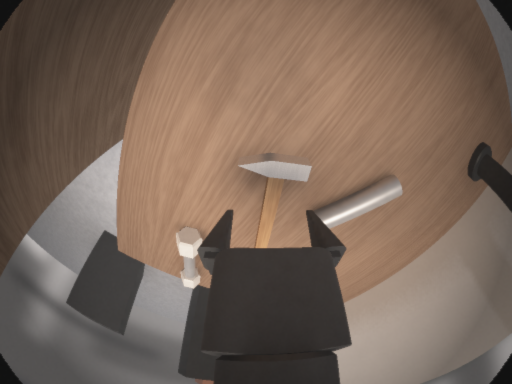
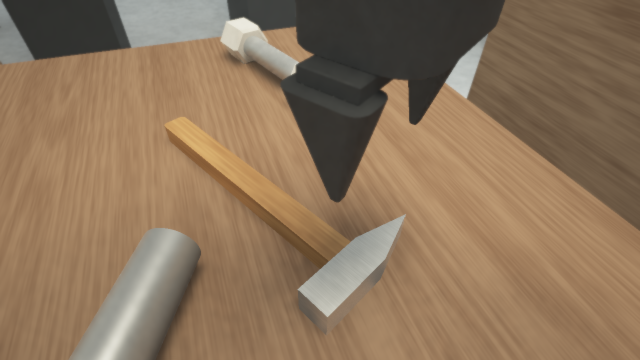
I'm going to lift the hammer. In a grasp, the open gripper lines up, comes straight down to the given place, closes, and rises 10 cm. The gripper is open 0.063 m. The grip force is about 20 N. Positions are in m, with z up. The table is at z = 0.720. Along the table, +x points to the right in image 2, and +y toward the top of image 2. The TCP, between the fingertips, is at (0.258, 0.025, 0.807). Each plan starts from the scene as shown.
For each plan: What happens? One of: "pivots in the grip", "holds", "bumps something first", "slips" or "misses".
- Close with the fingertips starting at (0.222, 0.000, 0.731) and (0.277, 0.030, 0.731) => bumps something first
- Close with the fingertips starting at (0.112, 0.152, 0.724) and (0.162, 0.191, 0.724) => bumps something first
